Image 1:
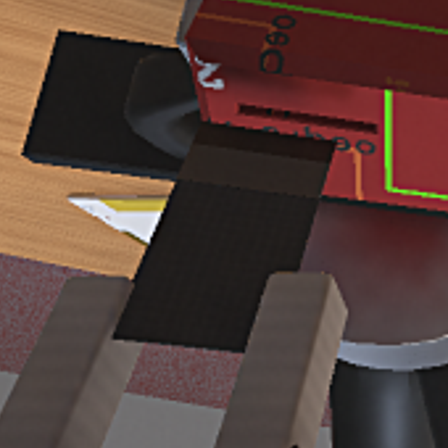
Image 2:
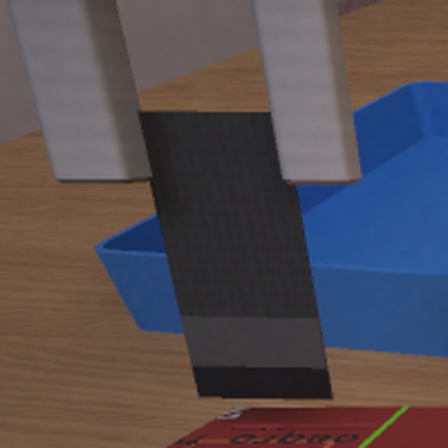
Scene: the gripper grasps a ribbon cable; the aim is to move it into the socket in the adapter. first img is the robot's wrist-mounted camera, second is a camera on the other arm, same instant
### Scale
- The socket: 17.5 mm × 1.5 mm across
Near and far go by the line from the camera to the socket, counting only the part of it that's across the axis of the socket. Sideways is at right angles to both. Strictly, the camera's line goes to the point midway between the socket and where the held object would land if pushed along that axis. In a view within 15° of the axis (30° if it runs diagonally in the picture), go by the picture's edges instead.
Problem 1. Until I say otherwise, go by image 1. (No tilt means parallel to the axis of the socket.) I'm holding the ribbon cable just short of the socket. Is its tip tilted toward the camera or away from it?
Away from the camera.
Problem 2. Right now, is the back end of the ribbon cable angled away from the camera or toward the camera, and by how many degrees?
Toward the camera, 2.4 degrees
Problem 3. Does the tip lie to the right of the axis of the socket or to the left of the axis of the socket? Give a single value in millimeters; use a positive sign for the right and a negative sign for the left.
-3.7
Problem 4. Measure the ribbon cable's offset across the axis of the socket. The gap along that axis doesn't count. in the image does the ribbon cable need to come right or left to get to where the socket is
right
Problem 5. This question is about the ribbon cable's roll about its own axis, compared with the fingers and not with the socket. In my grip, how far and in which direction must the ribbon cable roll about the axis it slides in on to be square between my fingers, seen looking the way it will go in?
14.0° counterclockwise
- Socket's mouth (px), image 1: (307, 119)
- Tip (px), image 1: (270, 132)
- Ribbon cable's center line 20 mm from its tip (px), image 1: (225, 255)
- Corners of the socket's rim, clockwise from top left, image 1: (236, 105), (375, 125), (375, 132), (238, 112)
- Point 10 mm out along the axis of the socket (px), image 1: (287, 176)
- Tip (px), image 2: (266, 398)
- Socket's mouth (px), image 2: (300, 426)
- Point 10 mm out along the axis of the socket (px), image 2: (282, 348)
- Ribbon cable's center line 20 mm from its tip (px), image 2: (232, 229)
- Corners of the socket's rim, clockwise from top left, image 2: (226, 429), (233, 425), (373, 424), (368, 428)
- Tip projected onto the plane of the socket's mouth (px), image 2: (272, 425)
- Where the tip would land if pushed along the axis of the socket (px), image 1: (277, 112)
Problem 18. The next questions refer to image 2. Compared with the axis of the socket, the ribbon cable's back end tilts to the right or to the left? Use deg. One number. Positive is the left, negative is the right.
-1.9
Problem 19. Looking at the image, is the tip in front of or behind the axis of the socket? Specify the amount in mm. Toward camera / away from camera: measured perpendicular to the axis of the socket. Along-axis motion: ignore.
Behind, 2.2 mm
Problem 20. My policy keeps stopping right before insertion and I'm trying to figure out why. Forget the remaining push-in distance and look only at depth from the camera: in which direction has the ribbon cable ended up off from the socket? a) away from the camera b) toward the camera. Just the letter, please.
a
